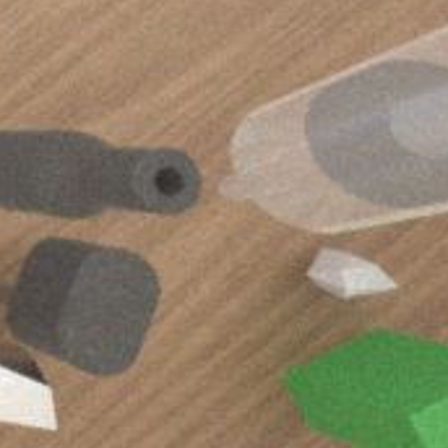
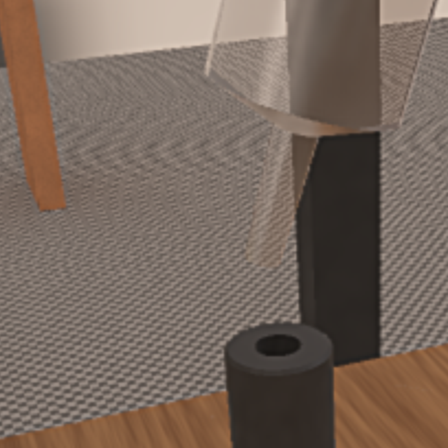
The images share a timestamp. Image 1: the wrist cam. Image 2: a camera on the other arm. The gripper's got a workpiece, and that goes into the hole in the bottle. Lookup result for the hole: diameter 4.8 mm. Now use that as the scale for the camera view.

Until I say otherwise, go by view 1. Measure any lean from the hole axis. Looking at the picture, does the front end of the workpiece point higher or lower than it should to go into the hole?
lower

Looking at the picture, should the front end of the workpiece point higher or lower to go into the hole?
higher

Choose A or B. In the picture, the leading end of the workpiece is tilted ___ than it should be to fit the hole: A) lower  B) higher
A

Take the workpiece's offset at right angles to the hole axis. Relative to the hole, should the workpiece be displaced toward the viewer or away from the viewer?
Toward the viewer

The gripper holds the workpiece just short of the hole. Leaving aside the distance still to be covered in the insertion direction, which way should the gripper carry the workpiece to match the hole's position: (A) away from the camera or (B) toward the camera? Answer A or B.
B

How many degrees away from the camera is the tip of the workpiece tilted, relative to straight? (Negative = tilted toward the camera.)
10°

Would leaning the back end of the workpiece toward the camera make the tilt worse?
Yes

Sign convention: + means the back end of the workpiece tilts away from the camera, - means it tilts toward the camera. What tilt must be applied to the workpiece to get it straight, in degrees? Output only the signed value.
+10
